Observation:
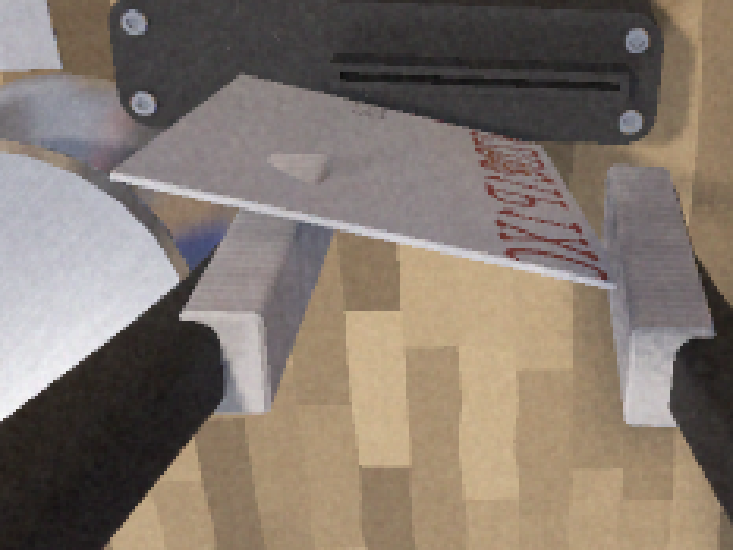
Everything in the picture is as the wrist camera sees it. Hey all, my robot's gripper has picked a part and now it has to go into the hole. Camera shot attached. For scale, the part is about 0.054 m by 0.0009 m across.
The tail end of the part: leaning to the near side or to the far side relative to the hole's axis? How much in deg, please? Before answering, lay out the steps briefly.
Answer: If it were straight, the part would be seen about 21° from end-on
It's seen about 8° from end-on
Its tail end leans 21 - 8 = 13° to the near side, so its tip points to the far side
Answer: 13 degrees to the near side
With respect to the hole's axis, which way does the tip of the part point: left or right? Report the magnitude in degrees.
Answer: 3 degrees left
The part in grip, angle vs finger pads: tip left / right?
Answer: left
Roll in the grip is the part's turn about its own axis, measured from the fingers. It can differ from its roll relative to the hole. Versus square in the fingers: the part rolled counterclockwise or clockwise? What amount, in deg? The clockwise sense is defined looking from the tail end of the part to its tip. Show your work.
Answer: Across its tip, its midline runs from [249, 78] to [533, 145]
Square in the fingers, that would run from [246, 109] to [537, 116]
So it's rolled about 12° clockwise
Answer: 12 degrees clockwise
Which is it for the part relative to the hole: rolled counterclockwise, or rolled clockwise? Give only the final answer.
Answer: clockwise
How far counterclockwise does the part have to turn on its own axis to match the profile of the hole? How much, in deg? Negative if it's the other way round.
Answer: 13
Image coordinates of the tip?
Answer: [394, 112]
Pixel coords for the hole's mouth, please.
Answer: [480, 81]
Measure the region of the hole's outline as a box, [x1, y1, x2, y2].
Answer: [342, 72, 616, 90]
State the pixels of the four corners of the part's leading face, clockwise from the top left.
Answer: [249, 75], [533, 143], [532, 148], [248, 80]
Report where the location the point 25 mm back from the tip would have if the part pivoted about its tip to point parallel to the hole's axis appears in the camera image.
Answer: [376, 166]
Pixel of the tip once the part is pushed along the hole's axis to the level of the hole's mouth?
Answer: [406, 76]
